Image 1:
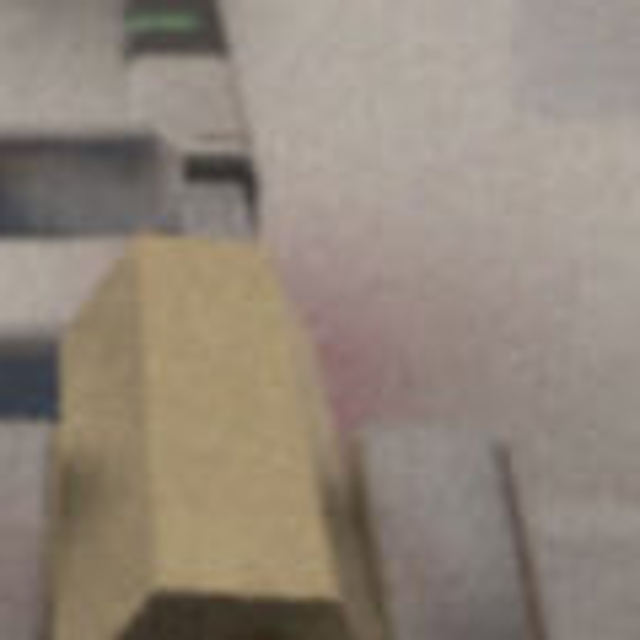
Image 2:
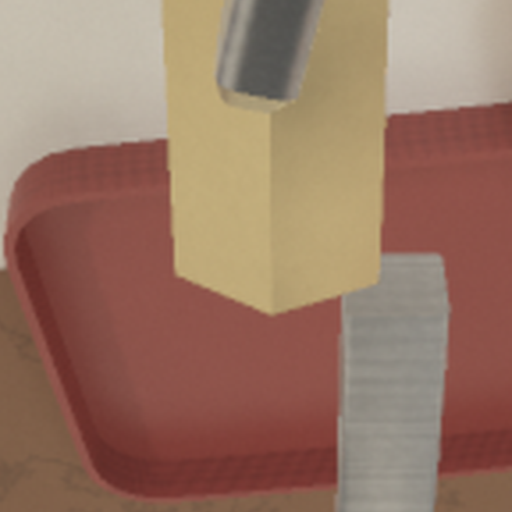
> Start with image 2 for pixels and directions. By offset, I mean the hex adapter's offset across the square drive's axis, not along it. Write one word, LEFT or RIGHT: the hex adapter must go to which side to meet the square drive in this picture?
RIGHT
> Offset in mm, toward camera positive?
2 mm
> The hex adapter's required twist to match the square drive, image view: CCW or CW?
CW
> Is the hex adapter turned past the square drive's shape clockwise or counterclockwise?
counterclockwise
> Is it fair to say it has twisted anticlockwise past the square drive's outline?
Yes
